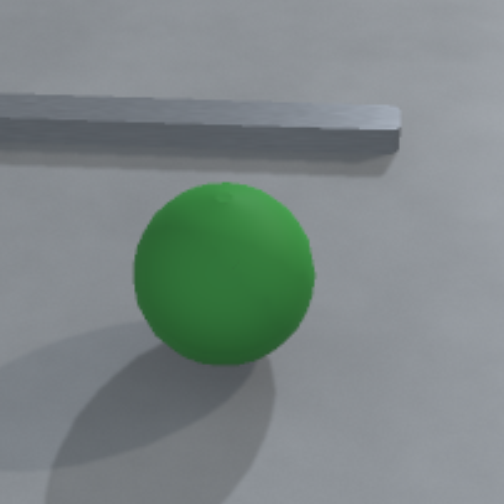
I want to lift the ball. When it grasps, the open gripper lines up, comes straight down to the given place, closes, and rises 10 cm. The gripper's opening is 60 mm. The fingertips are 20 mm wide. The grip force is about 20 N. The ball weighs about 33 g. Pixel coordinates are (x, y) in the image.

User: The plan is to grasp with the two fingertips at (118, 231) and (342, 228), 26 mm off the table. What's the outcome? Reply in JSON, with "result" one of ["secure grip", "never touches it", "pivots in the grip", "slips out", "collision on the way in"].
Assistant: {"result": "secure grip"}
